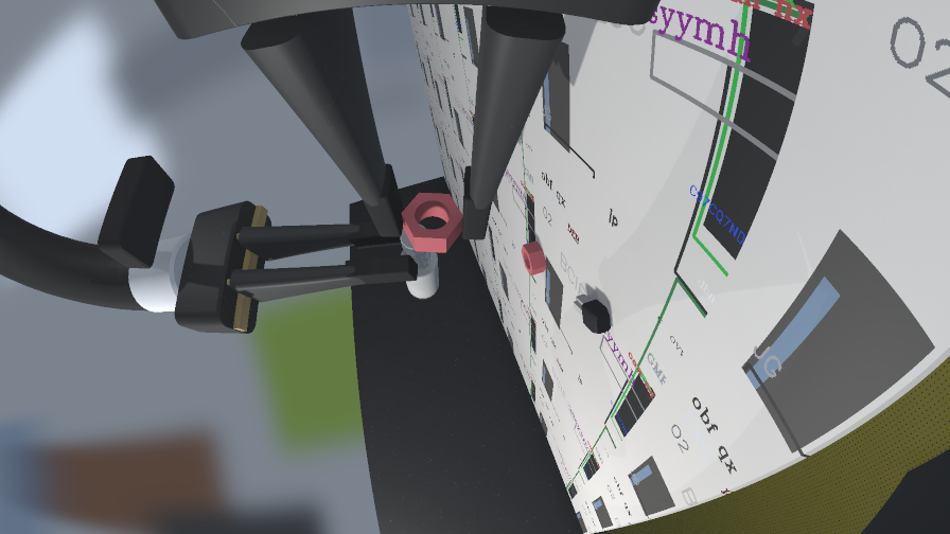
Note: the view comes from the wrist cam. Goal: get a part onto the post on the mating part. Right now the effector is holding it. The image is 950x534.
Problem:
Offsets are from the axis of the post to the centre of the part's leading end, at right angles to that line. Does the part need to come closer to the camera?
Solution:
No.
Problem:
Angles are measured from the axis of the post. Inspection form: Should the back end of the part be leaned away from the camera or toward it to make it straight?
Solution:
The back end should be leaned 6.4° toward the camera.
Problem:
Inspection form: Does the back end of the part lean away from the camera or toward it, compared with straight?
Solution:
The back end leans 6.4° away from the camera.
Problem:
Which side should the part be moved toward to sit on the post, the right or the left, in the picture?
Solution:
left
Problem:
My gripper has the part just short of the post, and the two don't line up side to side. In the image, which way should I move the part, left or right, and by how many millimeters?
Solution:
Left, 9.8 mm
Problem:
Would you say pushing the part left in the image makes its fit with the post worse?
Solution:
No
